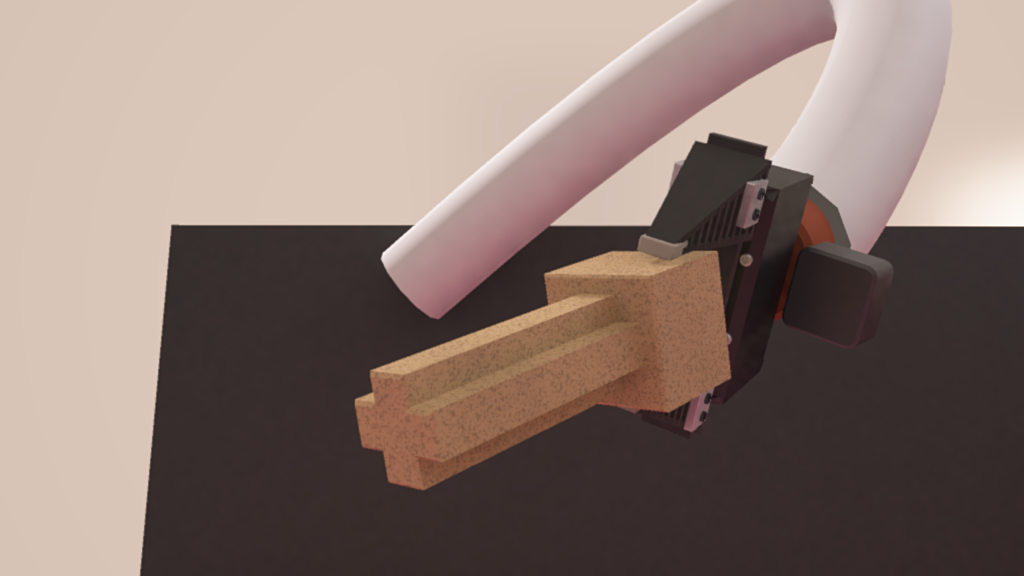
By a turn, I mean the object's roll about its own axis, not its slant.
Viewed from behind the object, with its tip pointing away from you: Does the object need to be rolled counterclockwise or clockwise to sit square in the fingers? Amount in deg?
19° counterclockwise
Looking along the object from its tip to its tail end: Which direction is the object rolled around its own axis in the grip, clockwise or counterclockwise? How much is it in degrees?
19° counterclockwise
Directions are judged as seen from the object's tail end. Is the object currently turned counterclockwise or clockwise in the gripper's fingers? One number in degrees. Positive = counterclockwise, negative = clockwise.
-19
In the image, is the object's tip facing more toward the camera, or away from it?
Toward
